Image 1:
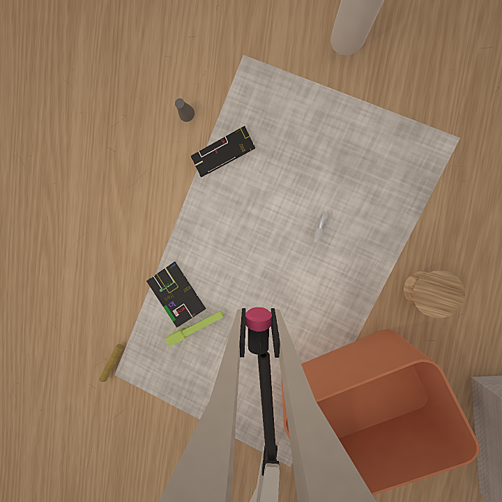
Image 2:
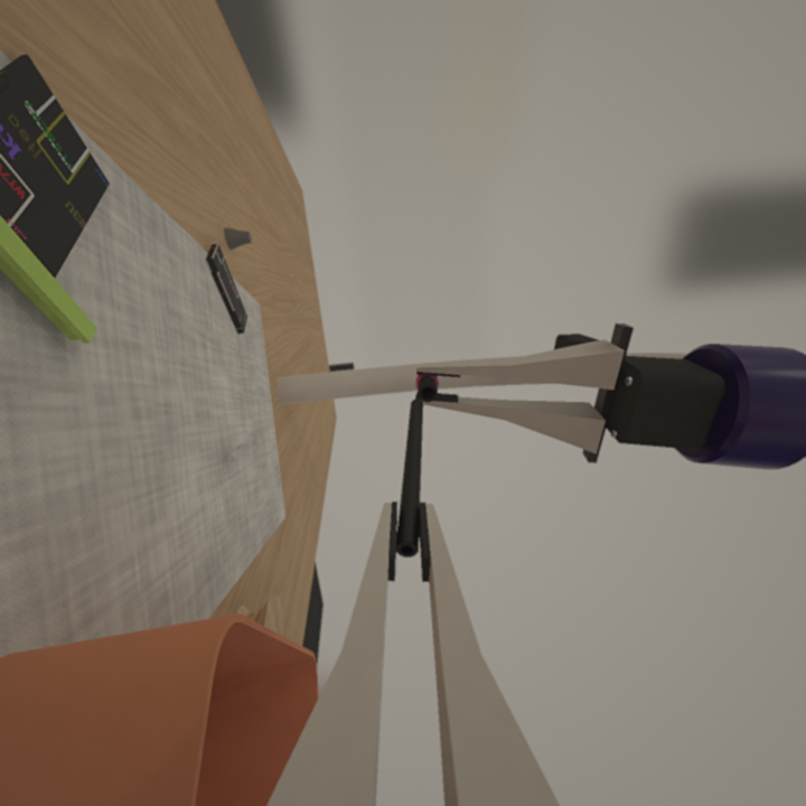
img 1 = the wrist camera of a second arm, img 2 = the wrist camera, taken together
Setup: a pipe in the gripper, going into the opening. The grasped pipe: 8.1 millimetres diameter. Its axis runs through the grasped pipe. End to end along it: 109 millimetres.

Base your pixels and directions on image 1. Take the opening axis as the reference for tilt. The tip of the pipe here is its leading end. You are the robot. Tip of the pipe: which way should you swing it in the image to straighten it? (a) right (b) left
a

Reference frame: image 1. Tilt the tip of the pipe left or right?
Right

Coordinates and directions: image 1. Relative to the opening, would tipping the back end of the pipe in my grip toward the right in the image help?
No

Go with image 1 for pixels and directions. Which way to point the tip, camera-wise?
Away from the camera.

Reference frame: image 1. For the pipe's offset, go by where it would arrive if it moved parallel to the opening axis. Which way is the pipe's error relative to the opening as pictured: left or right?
Right

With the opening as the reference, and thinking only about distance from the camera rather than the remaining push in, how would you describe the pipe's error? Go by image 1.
Further from the camera than the target

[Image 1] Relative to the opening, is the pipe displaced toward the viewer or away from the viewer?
Away from the viewer

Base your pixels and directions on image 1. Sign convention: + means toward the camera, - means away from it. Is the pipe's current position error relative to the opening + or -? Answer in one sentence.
The error is -.
